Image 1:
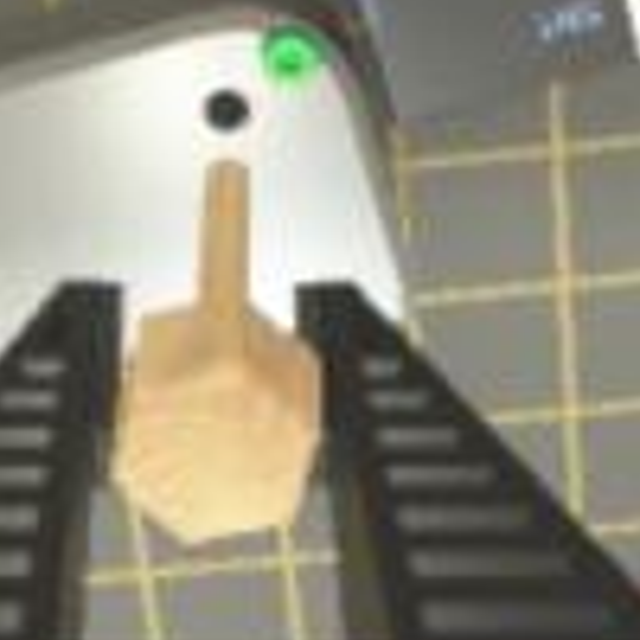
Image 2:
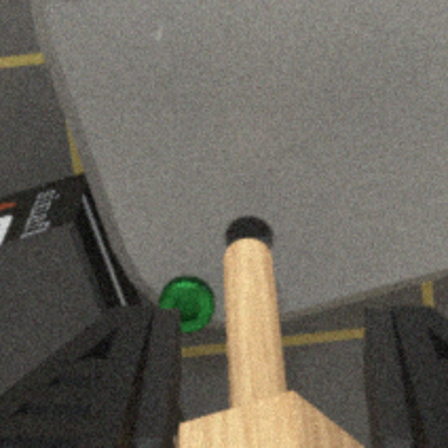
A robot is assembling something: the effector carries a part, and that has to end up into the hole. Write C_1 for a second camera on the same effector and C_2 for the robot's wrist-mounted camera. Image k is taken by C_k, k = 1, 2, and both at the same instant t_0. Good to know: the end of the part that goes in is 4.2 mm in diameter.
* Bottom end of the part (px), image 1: (227, 177)
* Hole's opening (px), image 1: (226, 110)
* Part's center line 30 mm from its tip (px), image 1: (216, 379)
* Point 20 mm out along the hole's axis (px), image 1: (233, 227)
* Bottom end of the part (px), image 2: (247, 260)
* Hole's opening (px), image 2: (248, 240)
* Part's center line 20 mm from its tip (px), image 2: (258, 398)
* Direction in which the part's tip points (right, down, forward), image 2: [-0.06, -0.27, 0.96]
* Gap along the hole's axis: 8.4 mm
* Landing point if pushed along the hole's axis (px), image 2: (249, 218)
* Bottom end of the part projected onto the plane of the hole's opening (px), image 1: (225, 130)

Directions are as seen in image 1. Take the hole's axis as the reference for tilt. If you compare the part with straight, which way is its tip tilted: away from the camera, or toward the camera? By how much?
Away from the camera, 3 degrees

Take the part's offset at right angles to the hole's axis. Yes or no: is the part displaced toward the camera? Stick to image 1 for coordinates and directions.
No

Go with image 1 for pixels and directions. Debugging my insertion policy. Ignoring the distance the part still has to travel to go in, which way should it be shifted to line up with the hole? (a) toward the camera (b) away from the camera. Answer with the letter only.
a

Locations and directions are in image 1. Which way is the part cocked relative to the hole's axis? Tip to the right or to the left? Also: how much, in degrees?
Right, 3°

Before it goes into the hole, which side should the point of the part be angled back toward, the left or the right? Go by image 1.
It should be angled back toward the left.
